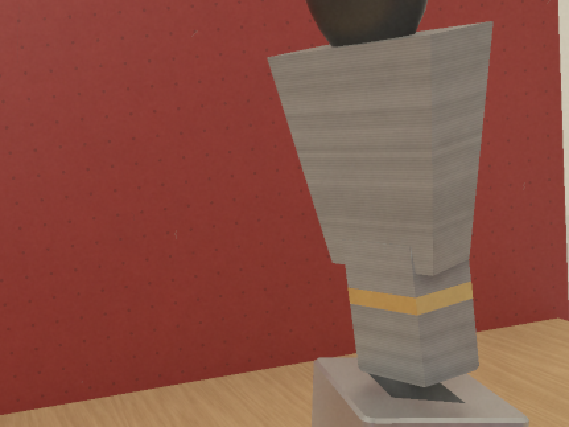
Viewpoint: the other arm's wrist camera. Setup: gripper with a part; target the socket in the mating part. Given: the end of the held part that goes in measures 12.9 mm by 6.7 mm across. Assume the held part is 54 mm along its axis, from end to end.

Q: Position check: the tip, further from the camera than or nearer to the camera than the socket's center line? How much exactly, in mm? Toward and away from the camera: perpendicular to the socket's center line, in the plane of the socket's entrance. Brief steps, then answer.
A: Tip at [410, 369], socket at [410, 384]
Gap along the axis ≈ 1.9 mm
Pushed straight in, it lands at [409, 385]
Its miss has a component of 1.6 px nearer to the camera
Scale that way ≈ 2.51 px/mm
Offset = 1.6 / 2.51 = 0.6 mm
=> nearer, 0.6 mm
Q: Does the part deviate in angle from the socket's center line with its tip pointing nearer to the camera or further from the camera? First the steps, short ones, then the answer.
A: If it were straight, the part would be seen about 75° from end-on
It's seen about 67° from end-on
Its back end leans 75 - 67 = 8° nearer to the camera, so its tip points further from the camera
=> further
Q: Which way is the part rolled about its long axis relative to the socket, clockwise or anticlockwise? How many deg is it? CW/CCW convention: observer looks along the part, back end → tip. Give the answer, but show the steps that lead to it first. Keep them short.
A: Across its tip, its midline runs from [368, 359] to [456, 380]
Matched to the socket, that would run from [393, 351] to [429, 389]
So it's rolled about 33° anticlockwise
=> anticlockwise, 33°
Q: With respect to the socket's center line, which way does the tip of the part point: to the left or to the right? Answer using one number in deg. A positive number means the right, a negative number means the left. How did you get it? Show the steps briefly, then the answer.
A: Tip at [410, 369]
30 mm back along its center line: [379, 99]
If it were straight, that would be at [425, 94]
The difference has a component of 45.0 px to the left
At about 9.93 px/mm, that's 45.0 / 9.93 = 4.5 mm
Its back end leans asin(4.5 / 30) = 9° that way, so its tip points to the right
=> 9
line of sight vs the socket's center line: 74°
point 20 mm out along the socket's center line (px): [420, 205]
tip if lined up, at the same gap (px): [411, 367]
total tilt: 12°
